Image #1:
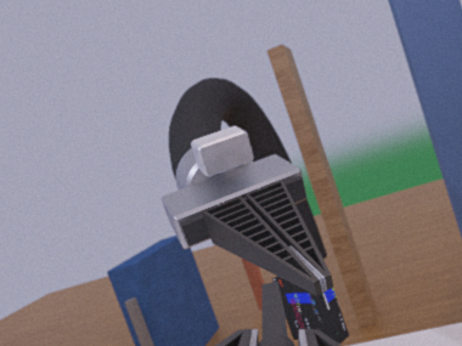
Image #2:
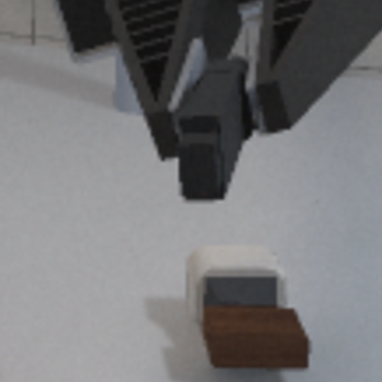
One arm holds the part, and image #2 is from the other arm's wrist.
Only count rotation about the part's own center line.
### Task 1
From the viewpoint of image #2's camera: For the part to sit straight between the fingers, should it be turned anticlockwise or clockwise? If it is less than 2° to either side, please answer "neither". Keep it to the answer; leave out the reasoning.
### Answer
Anticlockwise

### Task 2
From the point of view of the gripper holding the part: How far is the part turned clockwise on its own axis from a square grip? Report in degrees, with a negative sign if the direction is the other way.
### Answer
-12

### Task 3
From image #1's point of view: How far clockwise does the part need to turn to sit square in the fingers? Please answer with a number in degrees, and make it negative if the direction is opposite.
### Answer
12

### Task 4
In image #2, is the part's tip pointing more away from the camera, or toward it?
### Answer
Toward
